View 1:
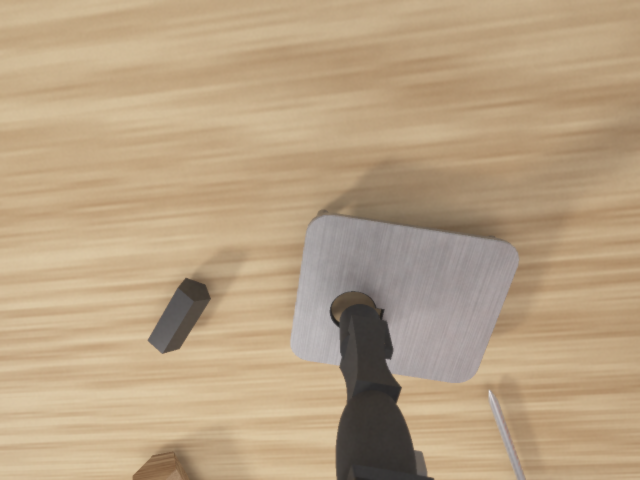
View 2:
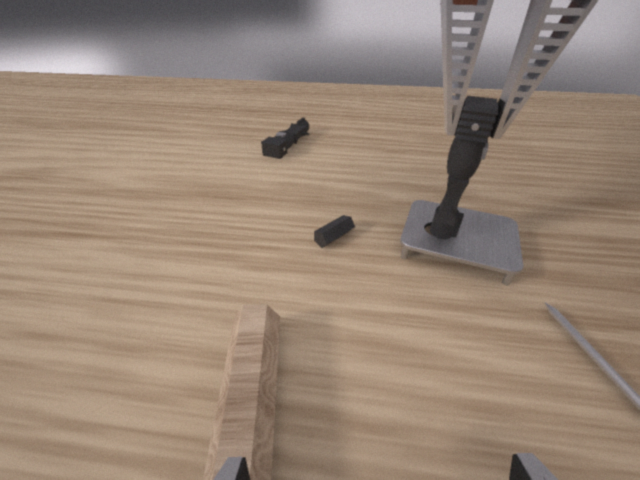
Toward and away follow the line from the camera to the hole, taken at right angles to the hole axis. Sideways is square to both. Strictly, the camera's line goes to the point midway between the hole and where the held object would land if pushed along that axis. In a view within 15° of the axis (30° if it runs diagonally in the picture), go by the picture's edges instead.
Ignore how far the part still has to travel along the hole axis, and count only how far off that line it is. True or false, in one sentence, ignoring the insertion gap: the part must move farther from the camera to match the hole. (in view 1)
False, it must not move farther from the camera.
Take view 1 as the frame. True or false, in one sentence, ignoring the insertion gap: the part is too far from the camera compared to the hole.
True, it is too far from the camera.
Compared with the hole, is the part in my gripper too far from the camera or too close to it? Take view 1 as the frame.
It's too far from the camera.
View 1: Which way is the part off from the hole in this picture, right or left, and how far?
Right, 2.2 mm
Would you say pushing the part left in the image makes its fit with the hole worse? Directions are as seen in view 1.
No
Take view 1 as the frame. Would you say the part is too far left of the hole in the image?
No
